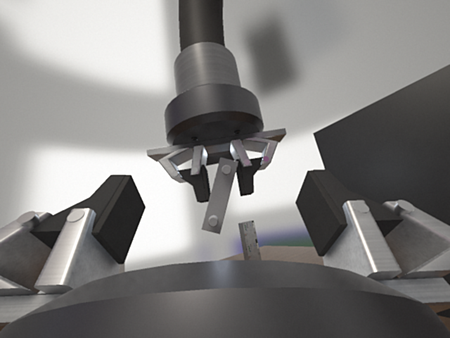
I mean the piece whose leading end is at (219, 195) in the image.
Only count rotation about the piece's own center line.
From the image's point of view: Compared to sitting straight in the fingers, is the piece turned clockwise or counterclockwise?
clockwise
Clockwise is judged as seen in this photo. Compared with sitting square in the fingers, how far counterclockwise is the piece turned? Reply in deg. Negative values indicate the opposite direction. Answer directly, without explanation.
-24
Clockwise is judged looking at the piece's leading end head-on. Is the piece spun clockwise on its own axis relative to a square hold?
yes
